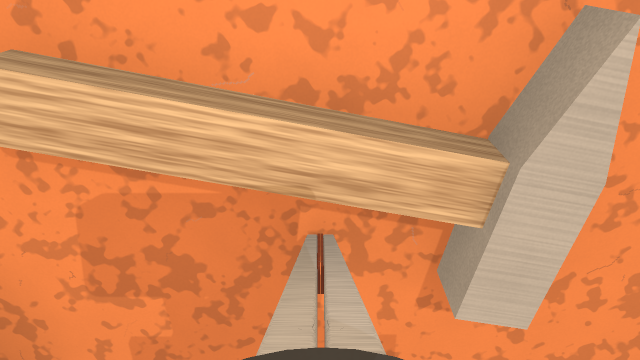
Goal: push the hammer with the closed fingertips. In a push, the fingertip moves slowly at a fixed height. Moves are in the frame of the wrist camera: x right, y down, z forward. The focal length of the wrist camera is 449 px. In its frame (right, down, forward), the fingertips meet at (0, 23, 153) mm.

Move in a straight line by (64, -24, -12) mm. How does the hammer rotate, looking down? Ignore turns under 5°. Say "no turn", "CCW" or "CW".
no turn

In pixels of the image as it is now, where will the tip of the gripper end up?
(524, 177)

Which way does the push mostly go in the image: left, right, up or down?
right
